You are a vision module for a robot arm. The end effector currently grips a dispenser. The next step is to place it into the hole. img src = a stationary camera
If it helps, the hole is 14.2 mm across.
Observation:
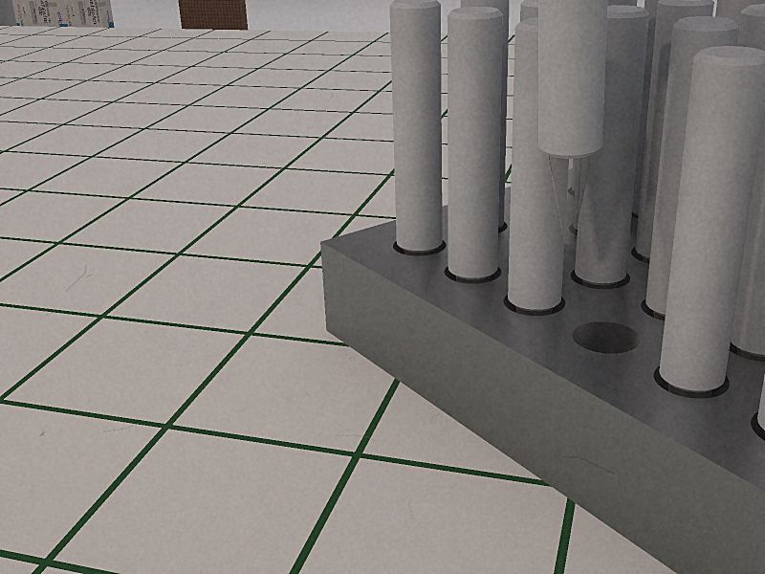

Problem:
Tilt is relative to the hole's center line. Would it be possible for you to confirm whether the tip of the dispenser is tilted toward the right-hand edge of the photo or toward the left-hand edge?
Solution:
It is tilted toward the right-hand edge.
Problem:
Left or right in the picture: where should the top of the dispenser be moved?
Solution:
Right
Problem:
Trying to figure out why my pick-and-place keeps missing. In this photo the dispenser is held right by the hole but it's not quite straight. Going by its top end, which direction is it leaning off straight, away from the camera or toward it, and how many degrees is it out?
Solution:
Toward the camera, 3°
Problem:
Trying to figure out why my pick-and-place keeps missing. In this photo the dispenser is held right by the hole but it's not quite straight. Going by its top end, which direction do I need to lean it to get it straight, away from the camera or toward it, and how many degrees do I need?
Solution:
Away from the camera, 3°
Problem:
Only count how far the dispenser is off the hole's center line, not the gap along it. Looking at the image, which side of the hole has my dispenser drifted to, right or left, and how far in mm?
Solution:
Left, 9 mm
